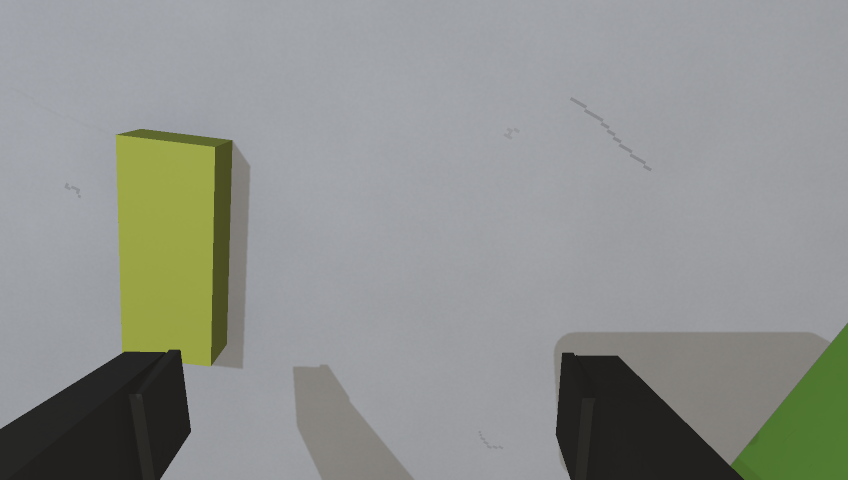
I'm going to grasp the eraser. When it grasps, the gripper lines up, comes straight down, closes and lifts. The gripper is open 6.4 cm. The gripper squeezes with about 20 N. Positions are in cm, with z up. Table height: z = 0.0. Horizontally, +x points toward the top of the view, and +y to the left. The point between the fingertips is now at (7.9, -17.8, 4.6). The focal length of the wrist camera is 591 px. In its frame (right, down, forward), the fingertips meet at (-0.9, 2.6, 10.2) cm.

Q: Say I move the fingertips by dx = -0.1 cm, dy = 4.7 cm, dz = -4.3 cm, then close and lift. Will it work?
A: Yes
